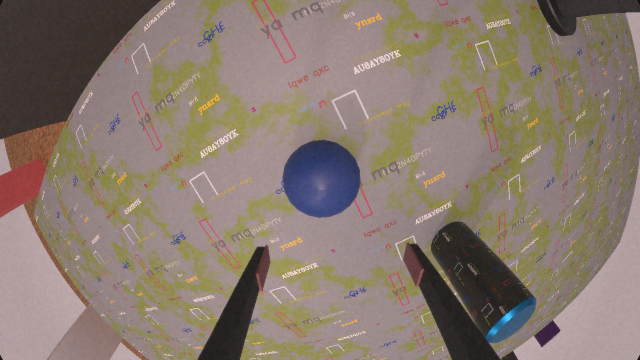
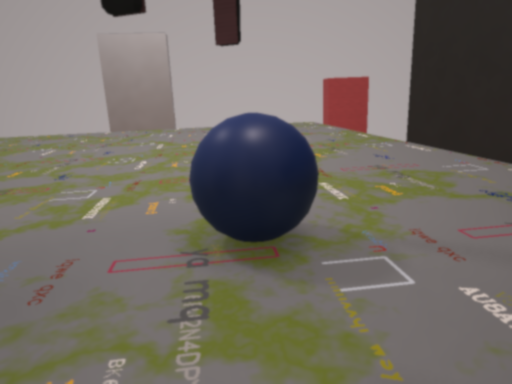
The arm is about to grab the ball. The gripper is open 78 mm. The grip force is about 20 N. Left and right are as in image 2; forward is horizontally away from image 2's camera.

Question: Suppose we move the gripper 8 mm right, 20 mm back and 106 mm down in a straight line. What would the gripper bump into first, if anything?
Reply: The ball
